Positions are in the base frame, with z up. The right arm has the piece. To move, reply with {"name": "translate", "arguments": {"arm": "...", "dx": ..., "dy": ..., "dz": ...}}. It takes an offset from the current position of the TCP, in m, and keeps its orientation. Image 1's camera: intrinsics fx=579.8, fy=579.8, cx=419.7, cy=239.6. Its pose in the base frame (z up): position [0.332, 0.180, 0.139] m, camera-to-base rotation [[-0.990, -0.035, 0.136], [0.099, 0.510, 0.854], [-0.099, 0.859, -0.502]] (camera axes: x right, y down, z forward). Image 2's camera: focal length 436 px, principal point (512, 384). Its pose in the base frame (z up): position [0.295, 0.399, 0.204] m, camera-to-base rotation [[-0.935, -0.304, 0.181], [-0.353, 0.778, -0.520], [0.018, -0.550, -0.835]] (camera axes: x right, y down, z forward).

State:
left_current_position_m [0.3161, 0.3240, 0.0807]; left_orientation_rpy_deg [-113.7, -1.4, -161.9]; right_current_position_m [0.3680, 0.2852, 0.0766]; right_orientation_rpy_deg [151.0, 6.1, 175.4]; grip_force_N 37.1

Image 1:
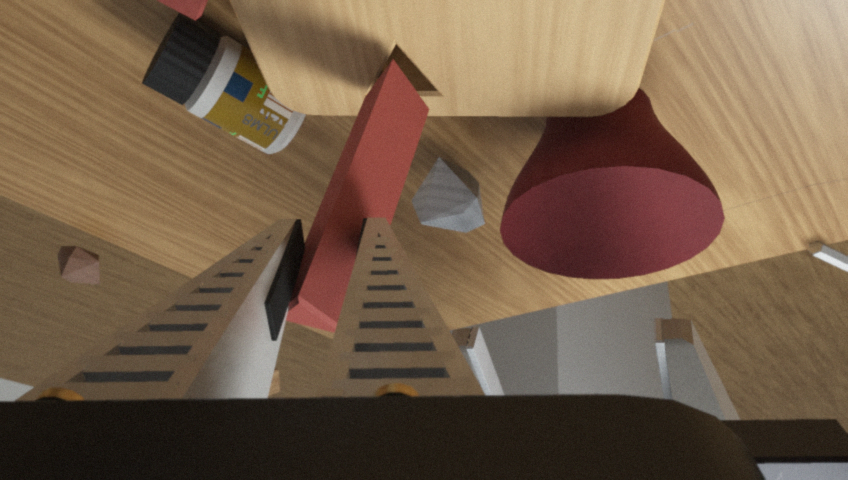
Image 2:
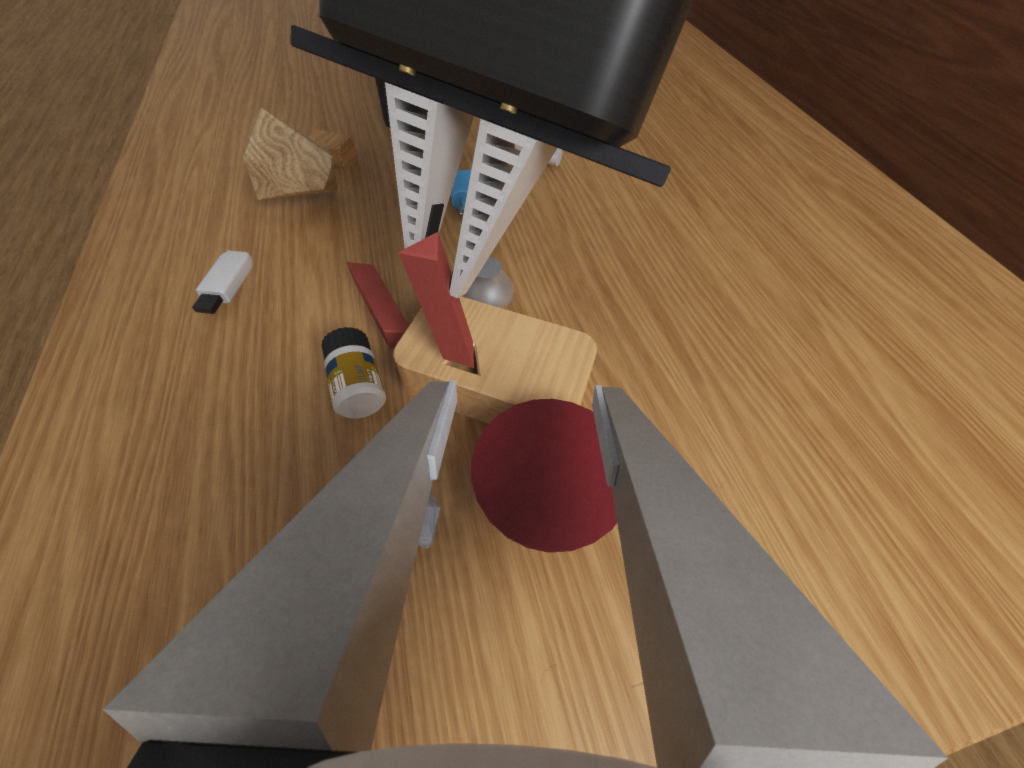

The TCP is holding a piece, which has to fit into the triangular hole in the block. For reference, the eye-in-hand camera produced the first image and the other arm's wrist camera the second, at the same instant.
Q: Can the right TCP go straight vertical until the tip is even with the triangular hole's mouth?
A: {"name": "translate", "arguments": {"arm": "right", "dx": 0.0000, "dy": 0.0000, "dz": -0.0025}}
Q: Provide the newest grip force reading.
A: 37.1 N
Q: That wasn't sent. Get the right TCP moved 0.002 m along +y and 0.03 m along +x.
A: {"name": "translate", "arguments": {"arm": "right", "dx": 0.0300, "dy": 0.0020, "dz": 0.0000}}
